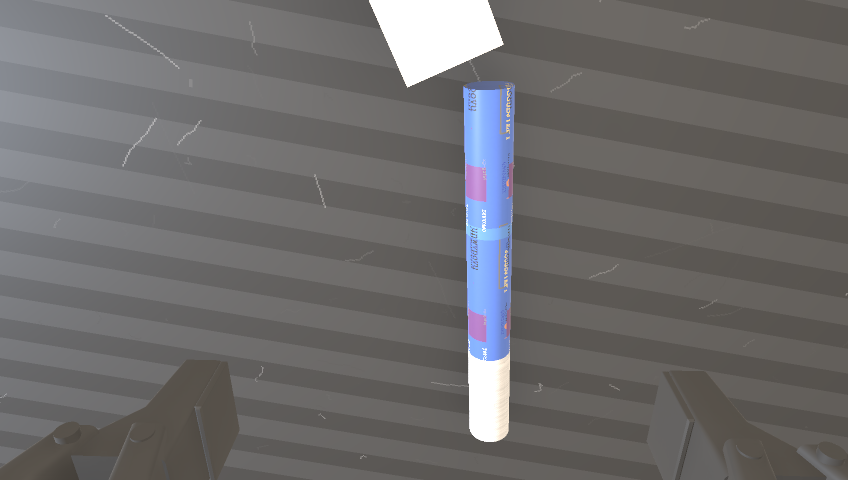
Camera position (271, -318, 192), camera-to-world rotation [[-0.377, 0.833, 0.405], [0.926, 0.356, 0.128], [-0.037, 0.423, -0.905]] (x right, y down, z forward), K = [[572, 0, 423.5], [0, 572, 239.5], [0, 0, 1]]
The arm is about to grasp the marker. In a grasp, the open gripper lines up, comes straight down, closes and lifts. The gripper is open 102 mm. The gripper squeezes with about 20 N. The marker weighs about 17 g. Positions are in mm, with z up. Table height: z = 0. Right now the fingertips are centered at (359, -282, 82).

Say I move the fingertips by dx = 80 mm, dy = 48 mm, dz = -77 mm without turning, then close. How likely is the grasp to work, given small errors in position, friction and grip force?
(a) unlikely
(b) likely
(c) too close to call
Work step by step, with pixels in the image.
Open fingertips: (355, 446) and (591, 452)
Their height above the table: 6 mm
Way in: clear.
Between the pads: nothing. They close 4 mm to the side of it.
Answer: a

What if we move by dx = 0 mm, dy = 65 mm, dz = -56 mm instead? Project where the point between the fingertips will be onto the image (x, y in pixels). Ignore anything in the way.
(615, 353)

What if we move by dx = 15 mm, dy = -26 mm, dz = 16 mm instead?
(307, 463)

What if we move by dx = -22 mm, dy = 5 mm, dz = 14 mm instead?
(504, 377)
